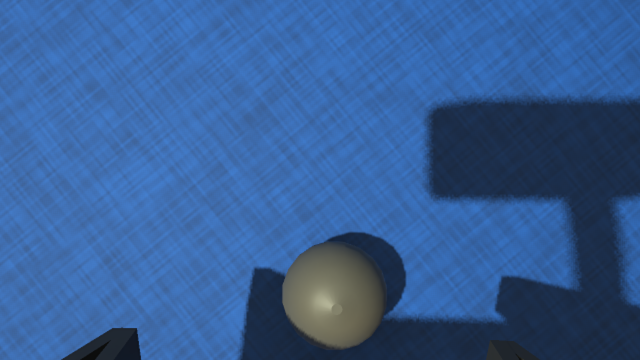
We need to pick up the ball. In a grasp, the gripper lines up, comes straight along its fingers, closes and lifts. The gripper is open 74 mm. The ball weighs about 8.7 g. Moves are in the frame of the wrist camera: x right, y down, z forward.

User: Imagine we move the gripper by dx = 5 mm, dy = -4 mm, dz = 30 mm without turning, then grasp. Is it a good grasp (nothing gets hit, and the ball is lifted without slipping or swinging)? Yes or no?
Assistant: Yes

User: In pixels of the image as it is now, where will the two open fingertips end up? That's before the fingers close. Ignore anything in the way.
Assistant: [204, 293] and [462, 302]

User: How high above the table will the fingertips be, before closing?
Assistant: 17 mm
